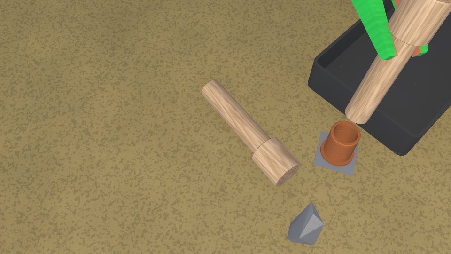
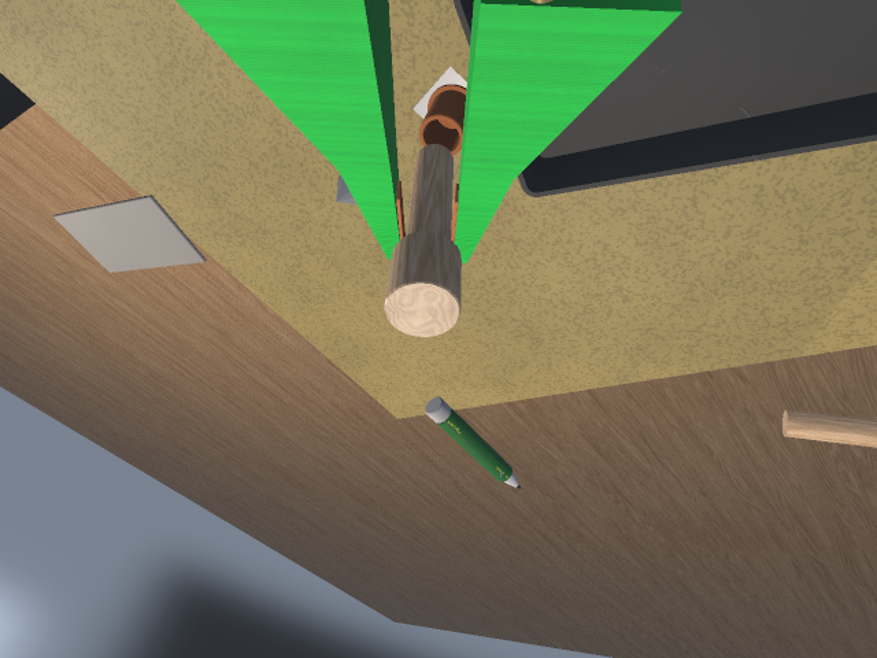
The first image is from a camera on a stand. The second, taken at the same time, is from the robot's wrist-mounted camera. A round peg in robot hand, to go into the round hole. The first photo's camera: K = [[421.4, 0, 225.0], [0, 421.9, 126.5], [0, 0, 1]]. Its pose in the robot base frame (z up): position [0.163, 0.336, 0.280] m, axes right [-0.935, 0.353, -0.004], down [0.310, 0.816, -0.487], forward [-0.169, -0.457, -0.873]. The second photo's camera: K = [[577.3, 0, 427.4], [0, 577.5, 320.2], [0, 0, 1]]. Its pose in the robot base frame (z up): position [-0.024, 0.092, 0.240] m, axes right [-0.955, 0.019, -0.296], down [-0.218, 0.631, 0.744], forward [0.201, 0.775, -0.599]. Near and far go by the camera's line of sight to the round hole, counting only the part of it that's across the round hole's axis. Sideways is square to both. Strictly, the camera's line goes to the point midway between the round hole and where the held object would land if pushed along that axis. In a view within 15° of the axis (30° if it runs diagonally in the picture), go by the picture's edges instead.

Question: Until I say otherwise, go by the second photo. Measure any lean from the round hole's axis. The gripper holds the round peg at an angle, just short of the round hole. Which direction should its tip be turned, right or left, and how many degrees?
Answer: Right, 10 degrees
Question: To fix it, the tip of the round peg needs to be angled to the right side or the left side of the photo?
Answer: It needs to be angled to the right side.
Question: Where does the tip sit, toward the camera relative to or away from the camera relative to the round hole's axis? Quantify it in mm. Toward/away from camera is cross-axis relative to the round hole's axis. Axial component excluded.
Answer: toward, 1.0 mm
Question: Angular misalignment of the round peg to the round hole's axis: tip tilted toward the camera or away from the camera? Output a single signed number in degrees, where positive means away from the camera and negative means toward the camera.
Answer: 7
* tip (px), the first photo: (356, 114)
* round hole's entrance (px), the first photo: (345, 132)
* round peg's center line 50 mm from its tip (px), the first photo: (394, 54)
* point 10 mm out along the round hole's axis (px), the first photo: (349, 124)
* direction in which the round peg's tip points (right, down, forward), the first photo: [-0.19, 0.64, 0.74]
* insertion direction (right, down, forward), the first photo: [-0.02, 0.55, 0.83]
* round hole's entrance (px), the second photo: (441, 136)
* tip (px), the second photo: (434, 161)
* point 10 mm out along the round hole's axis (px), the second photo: (435, 148)
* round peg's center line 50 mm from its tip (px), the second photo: (428, 232)
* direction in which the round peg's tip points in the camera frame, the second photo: [0.05, -0.69, 0.72]
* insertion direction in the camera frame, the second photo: [0.25, -0.71, 0.66]
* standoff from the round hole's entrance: 20.3 mm
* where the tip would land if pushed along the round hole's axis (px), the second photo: (445, 137)
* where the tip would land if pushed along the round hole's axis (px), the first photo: (348, 131)
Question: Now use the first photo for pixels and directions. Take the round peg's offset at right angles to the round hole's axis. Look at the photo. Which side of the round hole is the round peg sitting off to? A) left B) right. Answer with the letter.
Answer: B
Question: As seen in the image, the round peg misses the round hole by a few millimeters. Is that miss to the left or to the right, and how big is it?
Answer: To the right, 1.2 mm
